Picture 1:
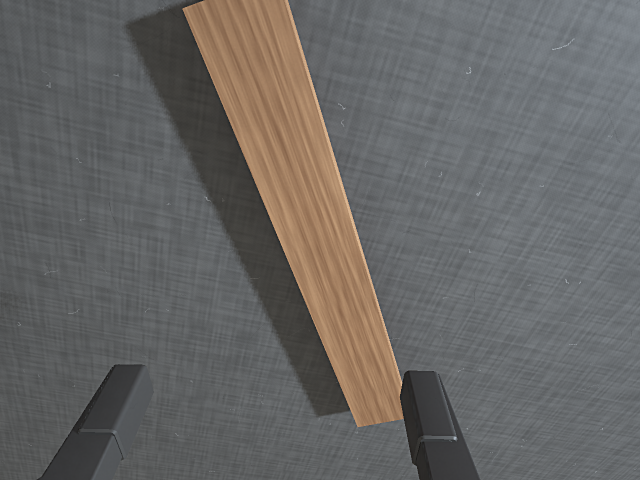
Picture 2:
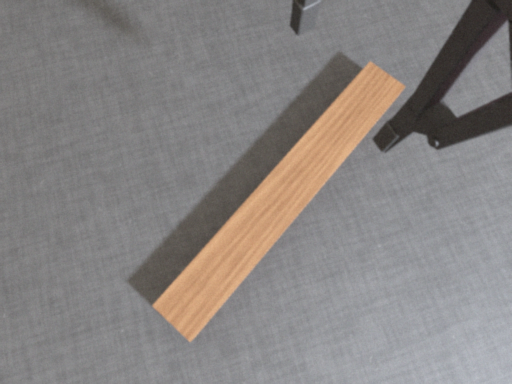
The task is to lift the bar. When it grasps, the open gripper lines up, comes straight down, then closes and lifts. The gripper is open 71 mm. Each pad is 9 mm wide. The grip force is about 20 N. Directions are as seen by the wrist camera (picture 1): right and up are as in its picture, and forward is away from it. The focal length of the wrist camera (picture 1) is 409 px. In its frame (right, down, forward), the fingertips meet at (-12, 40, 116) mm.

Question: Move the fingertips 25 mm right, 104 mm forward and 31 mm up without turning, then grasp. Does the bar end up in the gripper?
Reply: Yes
